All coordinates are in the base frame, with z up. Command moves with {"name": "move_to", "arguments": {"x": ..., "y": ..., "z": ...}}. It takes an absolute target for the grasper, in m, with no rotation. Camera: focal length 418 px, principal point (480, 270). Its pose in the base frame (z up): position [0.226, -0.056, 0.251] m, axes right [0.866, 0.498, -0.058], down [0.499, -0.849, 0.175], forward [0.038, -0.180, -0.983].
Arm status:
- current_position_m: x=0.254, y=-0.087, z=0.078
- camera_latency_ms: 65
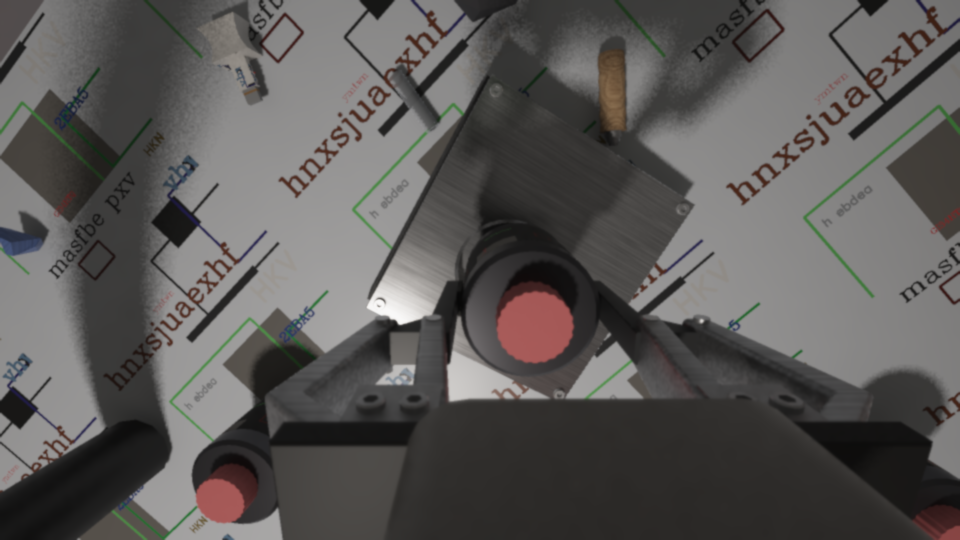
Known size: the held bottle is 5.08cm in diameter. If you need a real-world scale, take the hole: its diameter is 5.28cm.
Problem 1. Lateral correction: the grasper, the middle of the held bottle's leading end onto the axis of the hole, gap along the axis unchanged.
{"name": "move_to", "arguments": {"x": 0.254, "y": -0.092, "z": 0.078}}
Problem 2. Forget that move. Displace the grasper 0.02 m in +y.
{"name": "move_to", "arguments": {"x": 0.254, "y": -0.067, "z": 0.078}}
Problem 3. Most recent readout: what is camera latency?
65 ms
